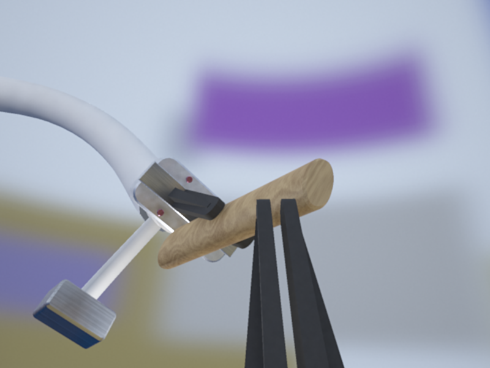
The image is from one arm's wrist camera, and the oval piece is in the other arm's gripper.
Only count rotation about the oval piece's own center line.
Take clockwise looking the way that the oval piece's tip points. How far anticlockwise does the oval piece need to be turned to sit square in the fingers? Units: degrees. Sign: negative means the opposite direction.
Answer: -13
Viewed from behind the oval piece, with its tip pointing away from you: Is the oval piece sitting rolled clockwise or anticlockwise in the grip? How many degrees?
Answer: 13 degrees anticlockwise
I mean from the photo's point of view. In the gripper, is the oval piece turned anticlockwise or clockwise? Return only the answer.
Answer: clockwise
